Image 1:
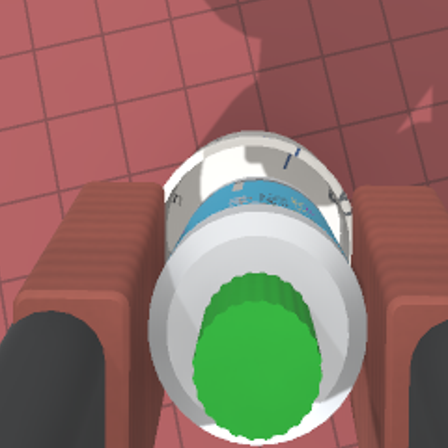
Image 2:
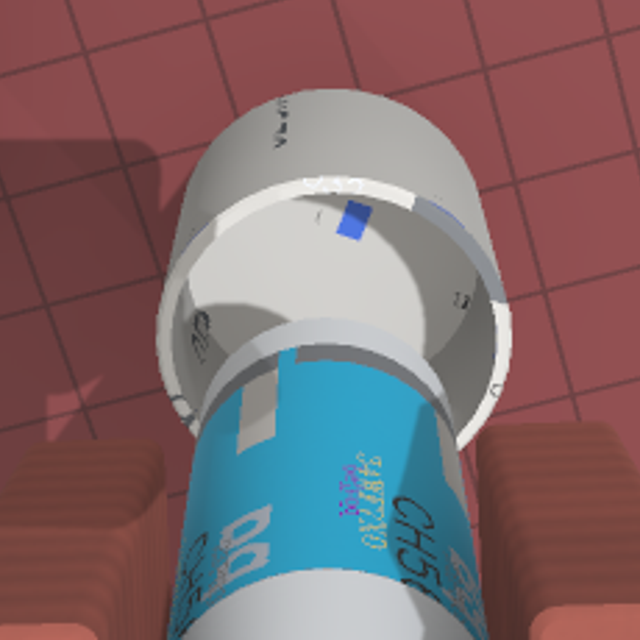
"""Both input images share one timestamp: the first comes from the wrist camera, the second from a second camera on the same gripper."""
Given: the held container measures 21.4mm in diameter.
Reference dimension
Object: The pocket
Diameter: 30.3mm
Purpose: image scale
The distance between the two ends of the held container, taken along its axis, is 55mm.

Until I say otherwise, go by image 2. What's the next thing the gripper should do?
It's lined up and straight, so slide it straight in.
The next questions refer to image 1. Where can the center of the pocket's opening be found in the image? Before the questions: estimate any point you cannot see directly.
(252, 245)
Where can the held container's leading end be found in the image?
(257, 251)
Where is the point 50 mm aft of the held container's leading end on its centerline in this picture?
(257, 351)
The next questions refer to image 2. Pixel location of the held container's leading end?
(325, 419)
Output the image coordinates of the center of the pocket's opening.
(333, 344)
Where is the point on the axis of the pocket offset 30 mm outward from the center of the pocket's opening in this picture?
(337, 545)
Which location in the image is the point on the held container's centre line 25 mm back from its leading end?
(327, 614)
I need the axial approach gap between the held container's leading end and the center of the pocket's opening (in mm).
11.4 mm
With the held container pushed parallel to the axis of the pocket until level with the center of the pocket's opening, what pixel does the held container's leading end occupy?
(325, 353)
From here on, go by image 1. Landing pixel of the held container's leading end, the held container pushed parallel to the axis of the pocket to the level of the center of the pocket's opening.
(258, 239)
